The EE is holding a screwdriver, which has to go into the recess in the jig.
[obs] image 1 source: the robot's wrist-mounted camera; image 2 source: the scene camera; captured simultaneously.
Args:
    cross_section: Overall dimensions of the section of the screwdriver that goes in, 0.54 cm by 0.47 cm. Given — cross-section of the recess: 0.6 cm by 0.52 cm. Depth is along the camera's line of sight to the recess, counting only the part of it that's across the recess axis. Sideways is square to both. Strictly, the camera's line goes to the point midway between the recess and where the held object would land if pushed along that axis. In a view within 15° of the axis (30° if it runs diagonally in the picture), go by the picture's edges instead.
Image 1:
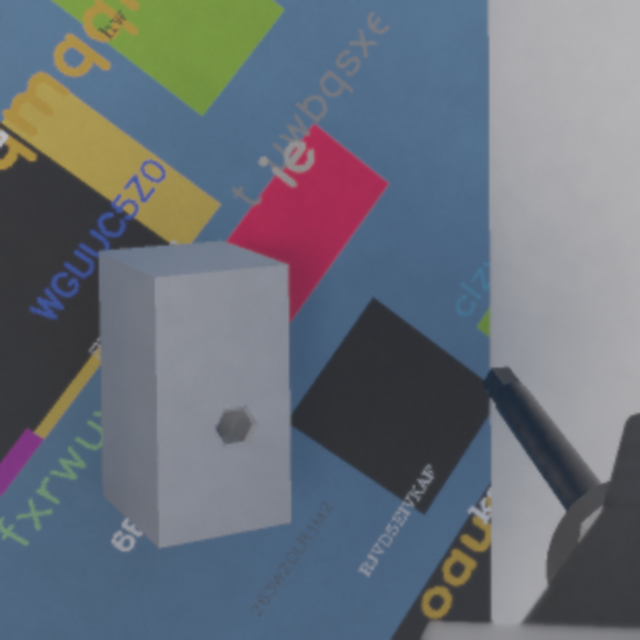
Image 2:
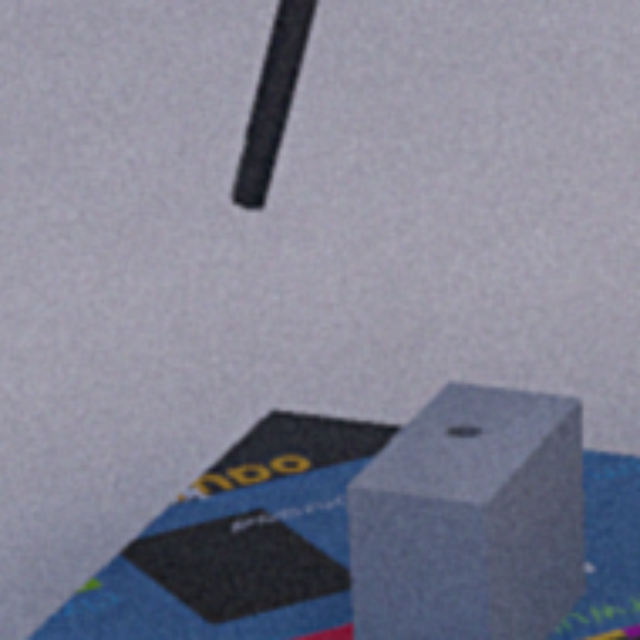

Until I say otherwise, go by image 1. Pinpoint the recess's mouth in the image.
[235, 427]
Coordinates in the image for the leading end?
[499, 381]
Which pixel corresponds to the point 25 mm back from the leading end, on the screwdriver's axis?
[536, 431]
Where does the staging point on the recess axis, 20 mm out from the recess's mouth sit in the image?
[281, 457]
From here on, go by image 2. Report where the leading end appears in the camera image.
[247, 203]
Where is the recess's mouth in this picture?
[466, 429]
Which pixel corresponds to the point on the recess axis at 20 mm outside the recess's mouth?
[461, 301]
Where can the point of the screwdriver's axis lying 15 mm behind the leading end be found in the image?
[271, 108]
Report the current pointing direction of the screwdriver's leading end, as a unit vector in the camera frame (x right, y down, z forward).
[-0.31, 0.79, 0.53]
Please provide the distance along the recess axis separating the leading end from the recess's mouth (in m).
0.035
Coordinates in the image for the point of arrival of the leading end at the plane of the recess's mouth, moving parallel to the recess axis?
[261, 431]
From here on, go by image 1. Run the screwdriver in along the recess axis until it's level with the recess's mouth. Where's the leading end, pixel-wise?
[400, 341]
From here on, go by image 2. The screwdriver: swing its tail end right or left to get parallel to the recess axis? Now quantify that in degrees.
17° left
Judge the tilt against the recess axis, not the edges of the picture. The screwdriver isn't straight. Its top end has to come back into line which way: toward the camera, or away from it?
away
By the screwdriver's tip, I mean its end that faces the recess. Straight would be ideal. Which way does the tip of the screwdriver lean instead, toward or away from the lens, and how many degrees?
Away from the lens, 4°
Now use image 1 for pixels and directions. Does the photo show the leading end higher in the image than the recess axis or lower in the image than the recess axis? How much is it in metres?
0.024 m higher
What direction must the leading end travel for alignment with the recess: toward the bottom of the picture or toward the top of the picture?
Down
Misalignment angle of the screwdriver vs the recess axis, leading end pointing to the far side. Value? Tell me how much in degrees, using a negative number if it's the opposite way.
+13
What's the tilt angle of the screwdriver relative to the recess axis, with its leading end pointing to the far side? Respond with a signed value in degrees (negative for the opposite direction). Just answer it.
+13
